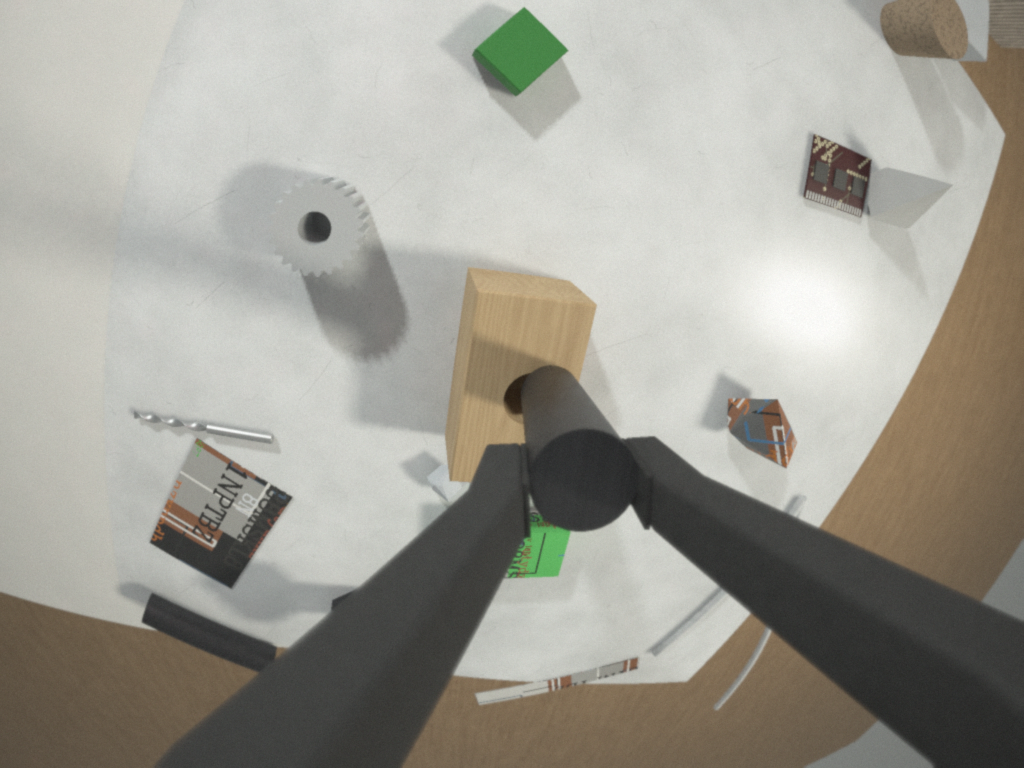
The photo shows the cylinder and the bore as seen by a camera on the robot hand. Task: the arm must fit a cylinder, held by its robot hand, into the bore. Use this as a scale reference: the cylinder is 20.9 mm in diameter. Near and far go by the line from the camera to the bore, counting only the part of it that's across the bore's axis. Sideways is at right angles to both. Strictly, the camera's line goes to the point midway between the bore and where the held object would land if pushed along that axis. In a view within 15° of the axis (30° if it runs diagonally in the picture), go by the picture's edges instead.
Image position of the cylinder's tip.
(550, 394)
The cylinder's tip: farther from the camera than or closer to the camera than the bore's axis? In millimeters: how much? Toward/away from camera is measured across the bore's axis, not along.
Closer, 0.5 mm
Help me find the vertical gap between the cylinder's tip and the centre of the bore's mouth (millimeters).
3.4 mm
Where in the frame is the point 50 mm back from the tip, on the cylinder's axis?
(565, 432)
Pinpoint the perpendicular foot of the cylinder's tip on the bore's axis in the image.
(534, 404)
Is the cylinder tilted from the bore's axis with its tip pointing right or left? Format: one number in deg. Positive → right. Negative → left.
2
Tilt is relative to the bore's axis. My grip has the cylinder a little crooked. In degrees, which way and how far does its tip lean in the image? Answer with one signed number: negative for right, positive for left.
-2°
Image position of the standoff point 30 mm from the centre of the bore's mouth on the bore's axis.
(552, 443)
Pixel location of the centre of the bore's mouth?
(532, 399)
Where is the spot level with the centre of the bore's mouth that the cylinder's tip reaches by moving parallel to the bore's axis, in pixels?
(548, 390)
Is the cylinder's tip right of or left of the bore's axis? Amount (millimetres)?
Right, 6.5 mm
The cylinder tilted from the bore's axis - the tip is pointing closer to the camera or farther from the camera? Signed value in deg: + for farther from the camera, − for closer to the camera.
18
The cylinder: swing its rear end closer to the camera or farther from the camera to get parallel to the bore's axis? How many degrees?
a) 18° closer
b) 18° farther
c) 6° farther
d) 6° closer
b
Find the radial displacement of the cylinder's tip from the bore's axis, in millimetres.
6.6 mm
